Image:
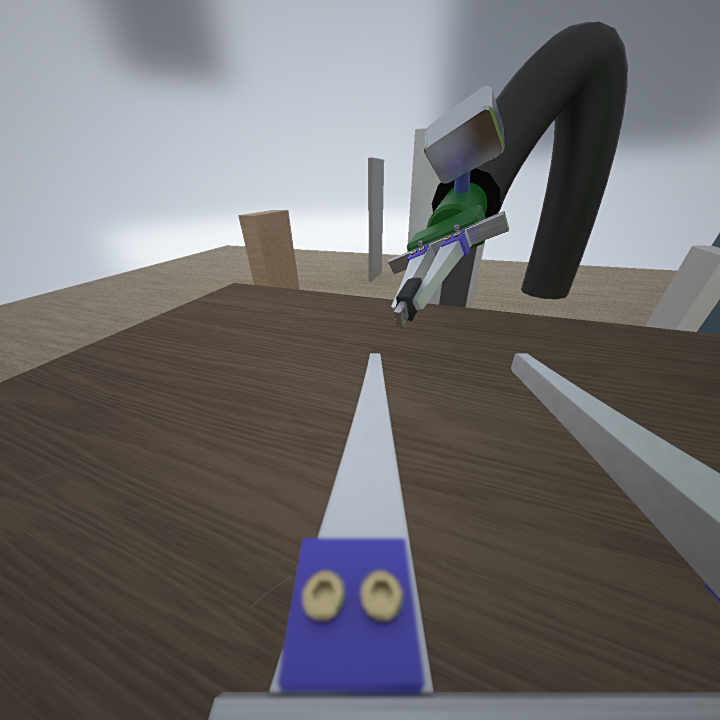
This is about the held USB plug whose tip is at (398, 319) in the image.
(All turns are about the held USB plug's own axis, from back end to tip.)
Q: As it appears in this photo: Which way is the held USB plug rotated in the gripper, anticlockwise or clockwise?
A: Clockwise
